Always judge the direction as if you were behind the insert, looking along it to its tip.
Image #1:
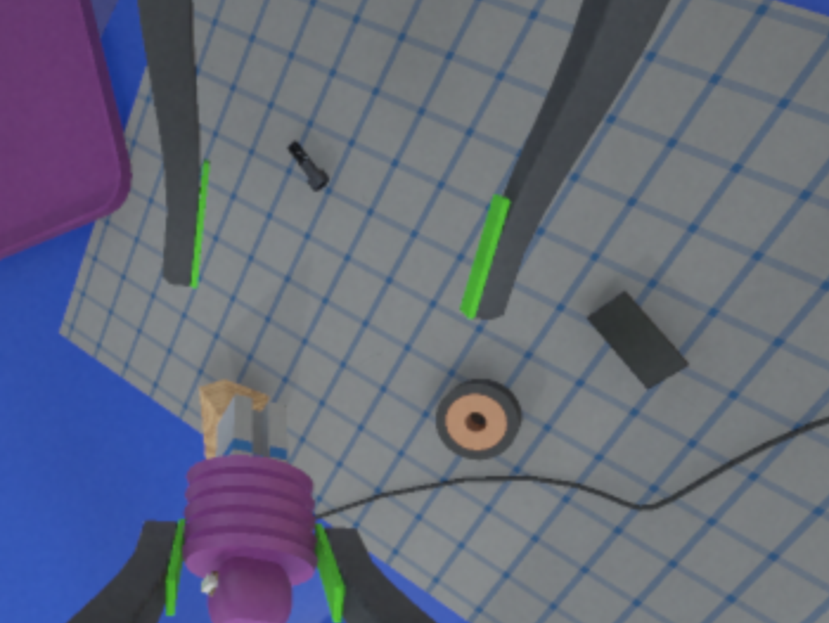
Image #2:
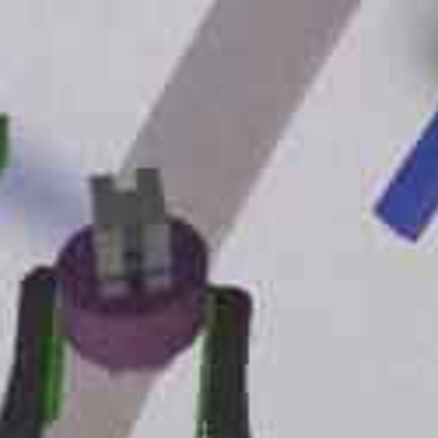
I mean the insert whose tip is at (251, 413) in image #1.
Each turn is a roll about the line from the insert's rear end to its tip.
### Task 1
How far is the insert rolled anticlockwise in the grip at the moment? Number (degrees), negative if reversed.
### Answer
-18
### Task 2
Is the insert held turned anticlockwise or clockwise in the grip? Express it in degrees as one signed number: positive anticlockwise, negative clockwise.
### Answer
-18
